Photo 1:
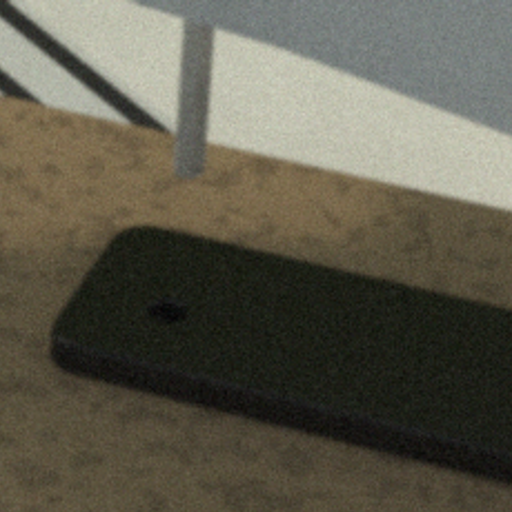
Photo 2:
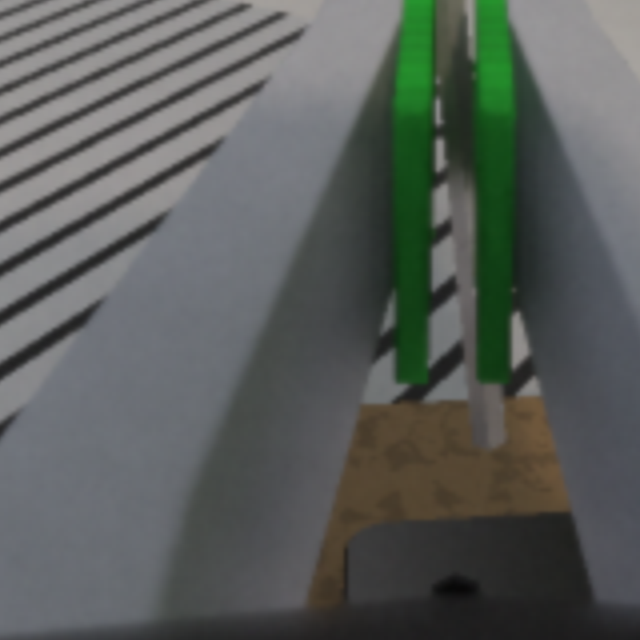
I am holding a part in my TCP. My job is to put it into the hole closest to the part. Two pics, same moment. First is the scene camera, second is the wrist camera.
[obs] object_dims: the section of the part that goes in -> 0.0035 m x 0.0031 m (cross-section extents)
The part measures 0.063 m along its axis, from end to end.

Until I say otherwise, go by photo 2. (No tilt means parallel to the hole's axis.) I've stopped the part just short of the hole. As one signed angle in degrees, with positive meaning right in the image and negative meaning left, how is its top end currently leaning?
-5.5°
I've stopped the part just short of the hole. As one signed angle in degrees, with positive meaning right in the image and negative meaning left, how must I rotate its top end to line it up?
5.5°
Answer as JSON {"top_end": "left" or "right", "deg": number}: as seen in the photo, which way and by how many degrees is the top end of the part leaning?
{"top_end": "left", "deg": 5.5}
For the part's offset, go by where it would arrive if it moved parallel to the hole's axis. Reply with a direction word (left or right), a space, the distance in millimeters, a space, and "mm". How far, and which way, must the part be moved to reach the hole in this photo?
left 2.9 mm
